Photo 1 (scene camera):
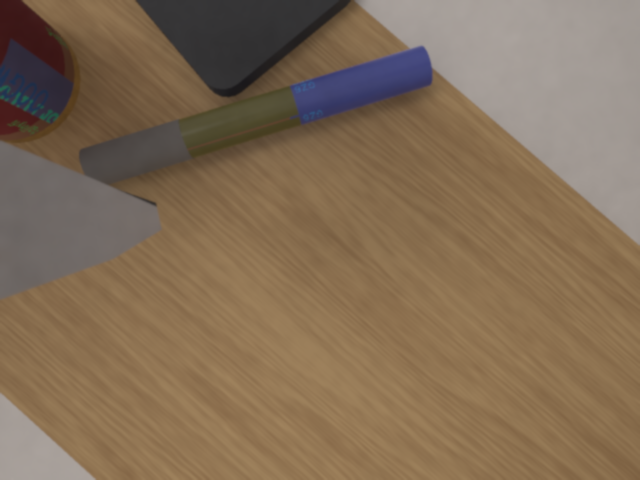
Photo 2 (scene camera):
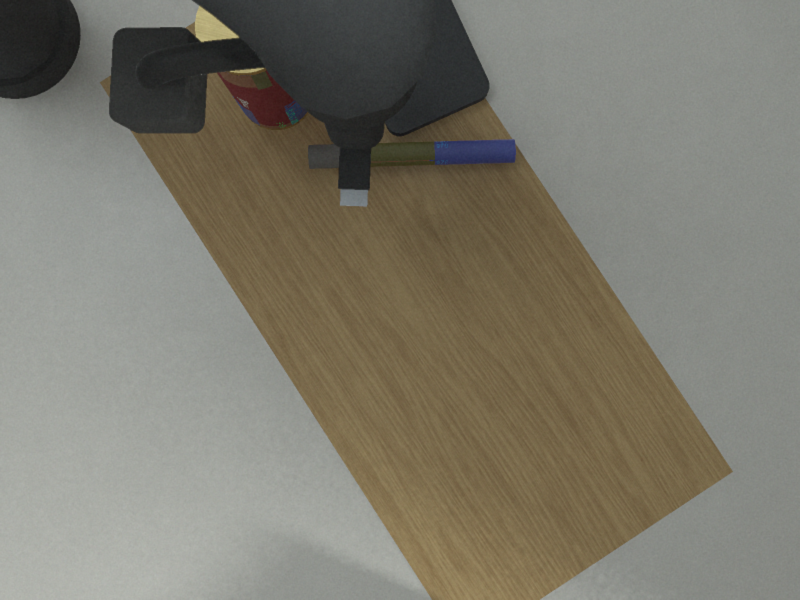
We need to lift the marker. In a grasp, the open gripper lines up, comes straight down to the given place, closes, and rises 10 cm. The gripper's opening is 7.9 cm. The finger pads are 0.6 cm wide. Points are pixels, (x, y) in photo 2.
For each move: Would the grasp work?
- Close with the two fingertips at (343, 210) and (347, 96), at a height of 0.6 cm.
Yes
